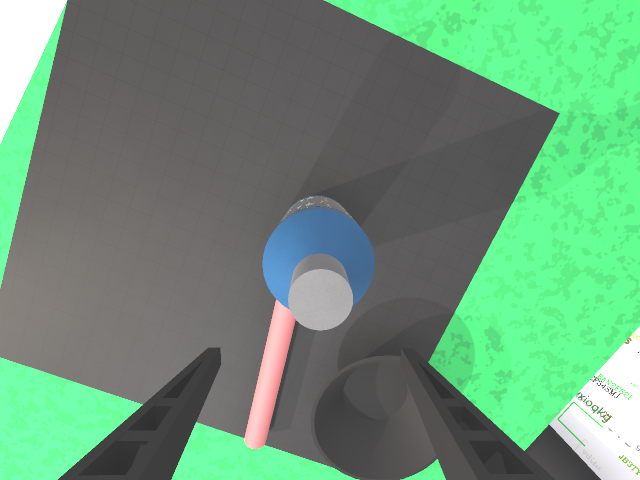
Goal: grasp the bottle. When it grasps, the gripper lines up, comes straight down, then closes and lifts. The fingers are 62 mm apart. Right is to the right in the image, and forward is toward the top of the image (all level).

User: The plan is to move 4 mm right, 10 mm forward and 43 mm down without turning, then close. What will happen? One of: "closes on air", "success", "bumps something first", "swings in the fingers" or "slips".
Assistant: success

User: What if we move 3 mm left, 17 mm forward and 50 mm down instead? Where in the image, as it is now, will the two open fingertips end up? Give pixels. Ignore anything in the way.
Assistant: (241, 267) and (368, 268)

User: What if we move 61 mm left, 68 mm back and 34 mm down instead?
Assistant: (122, 445) and (251, 445)
